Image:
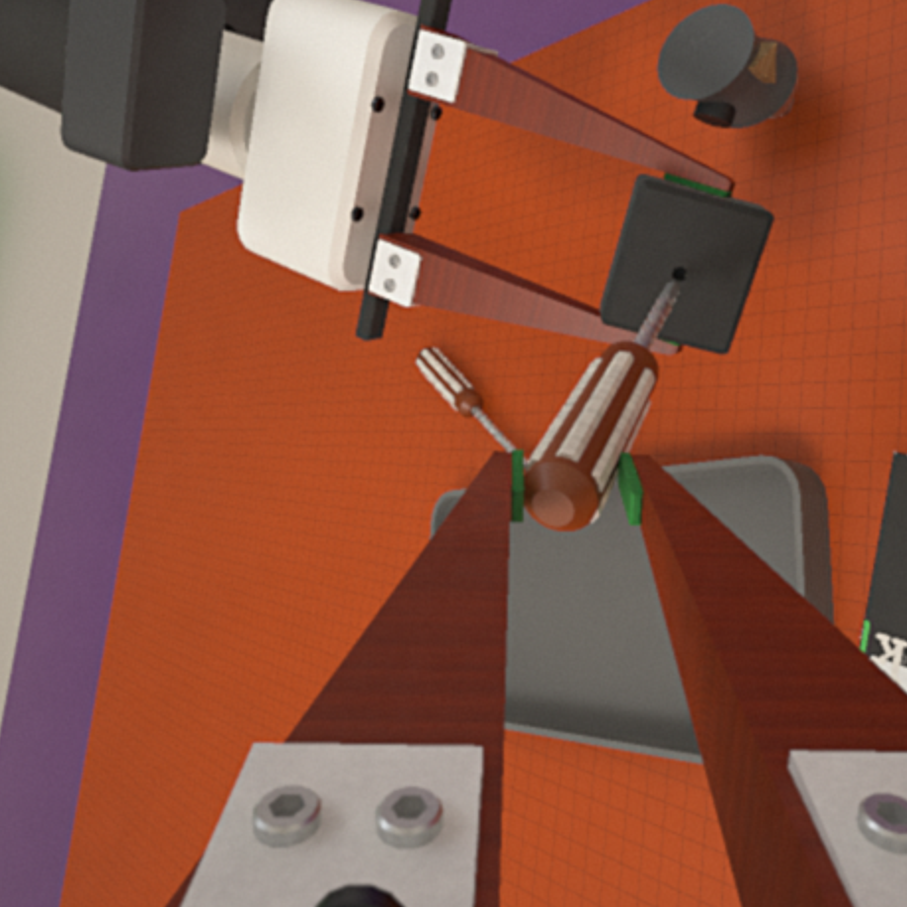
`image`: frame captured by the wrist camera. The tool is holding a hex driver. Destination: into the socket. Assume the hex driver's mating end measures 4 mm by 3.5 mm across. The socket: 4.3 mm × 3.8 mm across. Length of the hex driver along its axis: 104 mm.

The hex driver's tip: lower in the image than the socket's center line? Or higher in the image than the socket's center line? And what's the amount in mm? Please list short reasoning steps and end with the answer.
Tip at (673, 288), socket at (679, 274)
Gap along the axis ≈ 9.6 mm
Pushed straight in, it lands at (669, 279)
Its miss has a component of 5.7 px down in the image
Scale that way ≈ 3.74 px/mm
Offset = 5.7 / 3.74 = 1.5 mm
Answer: lower, 1.5 mm

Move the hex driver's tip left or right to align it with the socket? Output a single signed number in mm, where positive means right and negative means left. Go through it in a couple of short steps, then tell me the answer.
Tip at (673, 288), socket at (679, 274)
Gap along the axis ≈ 9.6 mm
Pushed straight in, it lands at (669, 279)
Its miss has a component of 10.1 px left
Scale that way ≈ 3.82 px/mm
Offset = 10.1 / 3.82 = 2.6 mm
Answer: 2.6

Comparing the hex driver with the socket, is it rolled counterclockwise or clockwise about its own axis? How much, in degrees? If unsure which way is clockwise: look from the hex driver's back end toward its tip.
Can't tell exactly from this view: somewhere between 8 deg clockwise and 23 deg counterclockwise. A closer look or another angle would help.

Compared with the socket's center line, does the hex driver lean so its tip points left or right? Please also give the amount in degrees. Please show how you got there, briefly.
Tip at (673, 288)
50 mm back along its center line: (629, 367)
If it were straight, that would be at (698, 344)
The difference has a component of 67.0 px left
At about 4.94 px/mm, that's 67.0 / 4.94 = 13.6 mm
Its back end leans asin(13.6 / 50) = 16° that way, so its tip points right
Answer: right, 16 deg

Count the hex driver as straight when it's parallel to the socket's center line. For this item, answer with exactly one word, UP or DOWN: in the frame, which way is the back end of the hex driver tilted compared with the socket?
DOWN

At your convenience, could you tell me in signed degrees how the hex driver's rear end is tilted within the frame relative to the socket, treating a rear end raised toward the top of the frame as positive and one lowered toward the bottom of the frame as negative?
-7°

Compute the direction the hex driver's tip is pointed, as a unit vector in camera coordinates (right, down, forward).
[0.31, -0.42, 0.86]

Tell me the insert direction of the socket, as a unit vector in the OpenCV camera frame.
[0.04, -0.32, 0.95]

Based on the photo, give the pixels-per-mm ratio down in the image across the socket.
3.7

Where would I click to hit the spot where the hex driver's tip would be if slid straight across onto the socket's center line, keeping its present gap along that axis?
(684, 282)
